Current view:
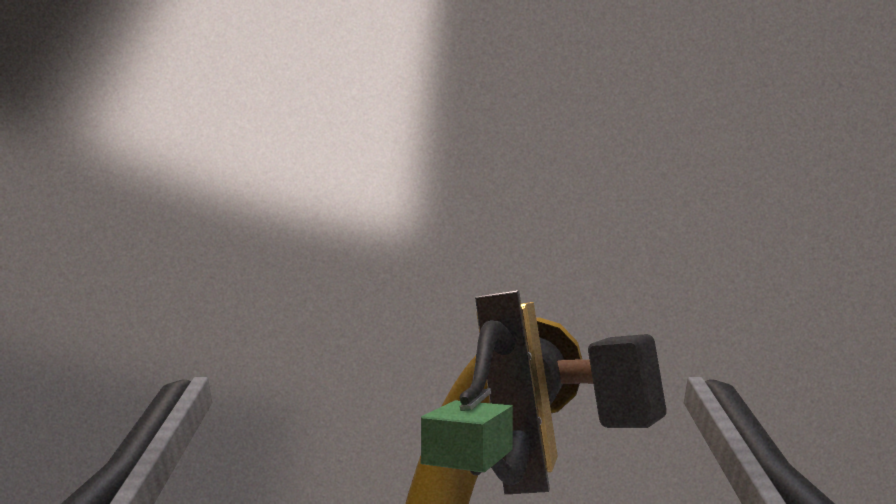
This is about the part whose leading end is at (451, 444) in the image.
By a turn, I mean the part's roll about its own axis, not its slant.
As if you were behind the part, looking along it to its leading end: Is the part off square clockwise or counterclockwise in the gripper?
Counterclockwise
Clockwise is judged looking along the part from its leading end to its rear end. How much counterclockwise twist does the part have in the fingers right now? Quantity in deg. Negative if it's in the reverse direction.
-9
